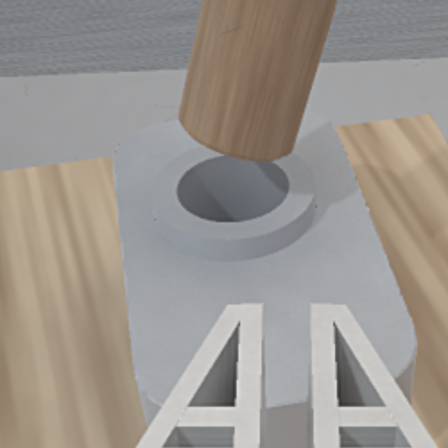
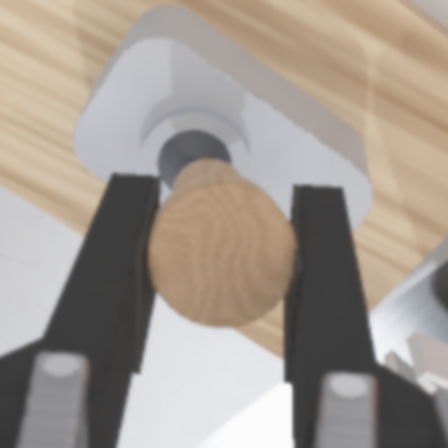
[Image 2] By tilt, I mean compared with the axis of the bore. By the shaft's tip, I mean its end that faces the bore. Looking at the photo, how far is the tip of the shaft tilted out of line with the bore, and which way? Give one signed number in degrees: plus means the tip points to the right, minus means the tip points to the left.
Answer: -1.8°

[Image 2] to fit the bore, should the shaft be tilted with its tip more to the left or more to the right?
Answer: right

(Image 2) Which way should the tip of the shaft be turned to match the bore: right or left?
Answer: Right

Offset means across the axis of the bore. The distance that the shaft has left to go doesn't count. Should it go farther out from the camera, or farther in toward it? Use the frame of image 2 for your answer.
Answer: Farther in toward the camera, 1.8 mm.

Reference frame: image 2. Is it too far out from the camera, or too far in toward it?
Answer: Too far out from the camera, 1.8 mm.

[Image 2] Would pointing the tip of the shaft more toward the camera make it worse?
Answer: No

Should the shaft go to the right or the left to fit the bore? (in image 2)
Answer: It should go to the left.
